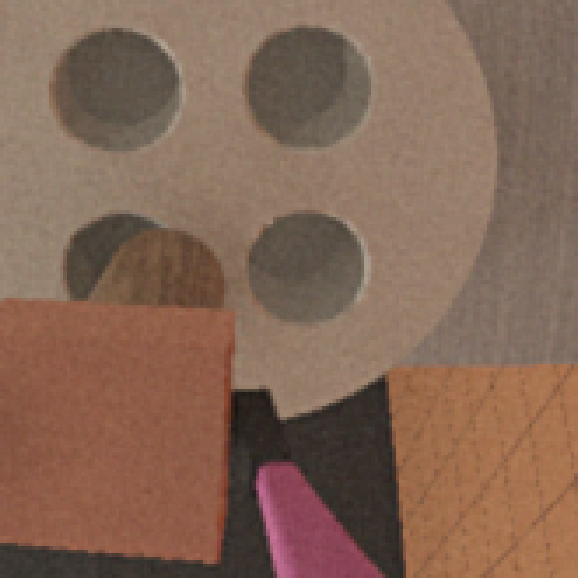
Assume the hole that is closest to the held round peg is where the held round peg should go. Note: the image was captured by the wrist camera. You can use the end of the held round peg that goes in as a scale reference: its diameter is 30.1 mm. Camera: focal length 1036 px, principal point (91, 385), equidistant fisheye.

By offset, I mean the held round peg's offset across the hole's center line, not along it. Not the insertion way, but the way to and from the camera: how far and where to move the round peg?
2 mm closer to the camera
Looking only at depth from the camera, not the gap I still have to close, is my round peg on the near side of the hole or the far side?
It's on the far side.
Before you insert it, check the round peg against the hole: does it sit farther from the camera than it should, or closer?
Farther
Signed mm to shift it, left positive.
11 mm
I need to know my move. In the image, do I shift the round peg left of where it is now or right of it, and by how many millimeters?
Left of it, 11 mm
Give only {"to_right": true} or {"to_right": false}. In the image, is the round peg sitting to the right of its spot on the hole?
{"to_right": true}
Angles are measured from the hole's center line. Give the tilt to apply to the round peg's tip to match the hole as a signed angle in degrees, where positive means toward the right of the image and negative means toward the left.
-7°
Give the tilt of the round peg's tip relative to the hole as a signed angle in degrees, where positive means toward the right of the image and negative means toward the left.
+7°
